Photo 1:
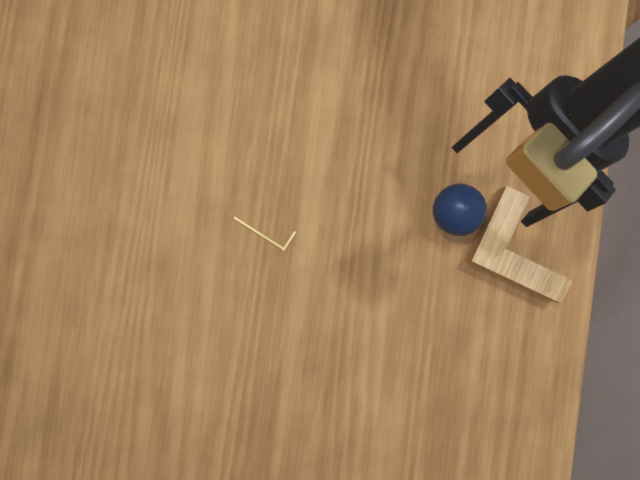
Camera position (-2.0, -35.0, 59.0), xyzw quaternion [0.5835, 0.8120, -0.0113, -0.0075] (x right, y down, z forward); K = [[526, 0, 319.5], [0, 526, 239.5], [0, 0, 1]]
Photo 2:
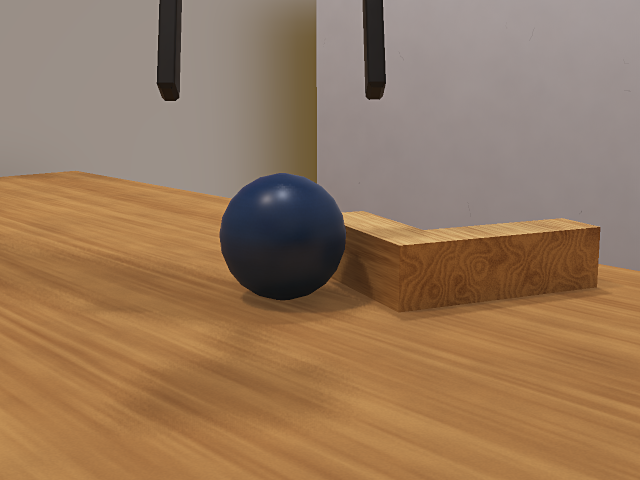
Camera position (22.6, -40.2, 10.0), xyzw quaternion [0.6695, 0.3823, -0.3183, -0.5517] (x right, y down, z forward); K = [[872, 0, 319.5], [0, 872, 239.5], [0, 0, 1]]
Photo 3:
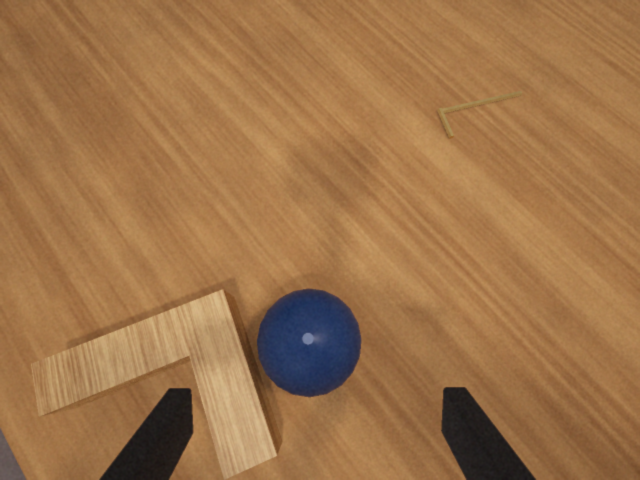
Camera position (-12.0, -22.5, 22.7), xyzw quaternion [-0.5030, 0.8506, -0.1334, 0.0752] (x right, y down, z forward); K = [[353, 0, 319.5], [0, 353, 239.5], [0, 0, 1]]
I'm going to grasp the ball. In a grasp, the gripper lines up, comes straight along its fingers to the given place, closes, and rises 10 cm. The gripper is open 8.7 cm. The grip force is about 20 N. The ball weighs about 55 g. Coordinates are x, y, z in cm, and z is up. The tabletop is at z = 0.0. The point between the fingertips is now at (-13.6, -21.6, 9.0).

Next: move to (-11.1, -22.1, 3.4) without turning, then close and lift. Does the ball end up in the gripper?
Yes.
